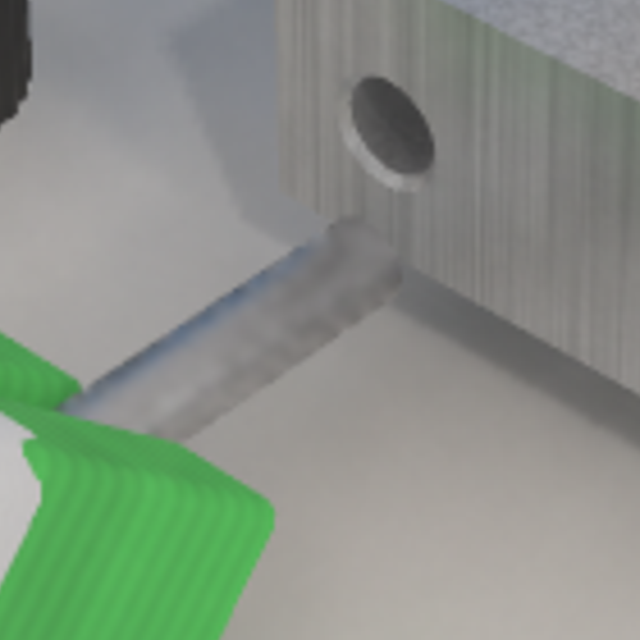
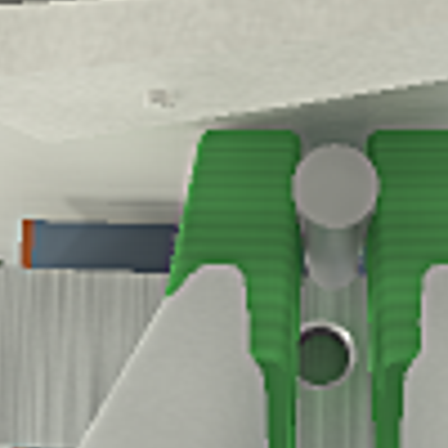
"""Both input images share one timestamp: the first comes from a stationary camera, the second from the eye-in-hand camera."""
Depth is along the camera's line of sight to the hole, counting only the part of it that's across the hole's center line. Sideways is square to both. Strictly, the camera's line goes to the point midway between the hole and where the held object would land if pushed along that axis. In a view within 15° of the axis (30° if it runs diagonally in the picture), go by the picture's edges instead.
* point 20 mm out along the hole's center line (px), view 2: x=318, y=345
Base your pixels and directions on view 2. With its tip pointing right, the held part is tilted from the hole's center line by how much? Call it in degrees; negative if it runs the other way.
0
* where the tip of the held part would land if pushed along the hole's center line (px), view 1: x=368, y=257
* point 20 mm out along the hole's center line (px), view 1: x=182, y=274
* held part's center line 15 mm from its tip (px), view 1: x=217, y=359
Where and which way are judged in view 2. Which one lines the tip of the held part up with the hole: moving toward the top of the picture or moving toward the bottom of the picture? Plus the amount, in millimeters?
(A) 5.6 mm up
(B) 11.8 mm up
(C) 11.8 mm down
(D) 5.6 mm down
C
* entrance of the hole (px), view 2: x=319, y=355
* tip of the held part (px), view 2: x=332, y=264
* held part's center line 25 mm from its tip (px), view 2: x=333, y=240
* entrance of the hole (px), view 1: x=385, y=132
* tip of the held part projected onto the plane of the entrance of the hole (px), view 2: x=332, y=264
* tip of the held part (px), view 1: x=365, y=259
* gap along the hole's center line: 0.3 mm
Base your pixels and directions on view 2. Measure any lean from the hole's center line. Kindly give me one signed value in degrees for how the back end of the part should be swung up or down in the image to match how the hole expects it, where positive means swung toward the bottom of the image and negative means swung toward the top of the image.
-2°
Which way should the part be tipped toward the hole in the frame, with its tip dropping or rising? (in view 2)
dropping
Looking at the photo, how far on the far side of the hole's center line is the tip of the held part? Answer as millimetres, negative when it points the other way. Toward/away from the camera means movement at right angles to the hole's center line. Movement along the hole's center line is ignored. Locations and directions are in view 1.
10.1
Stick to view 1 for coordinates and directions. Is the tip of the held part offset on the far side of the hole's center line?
yes
